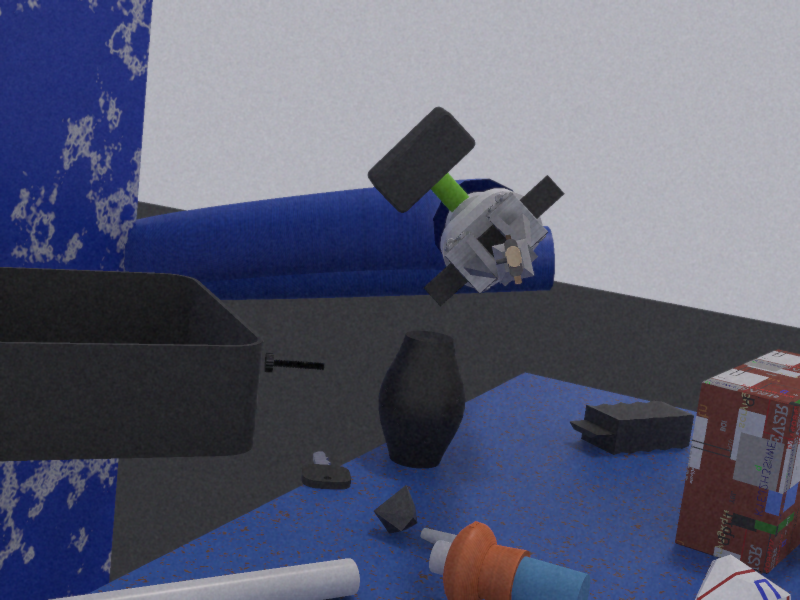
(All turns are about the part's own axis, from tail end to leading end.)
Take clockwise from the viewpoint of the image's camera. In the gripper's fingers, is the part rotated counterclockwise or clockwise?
clockwise

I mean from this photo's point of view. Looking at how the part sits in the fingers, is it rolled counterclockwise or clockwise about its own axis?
clockwise
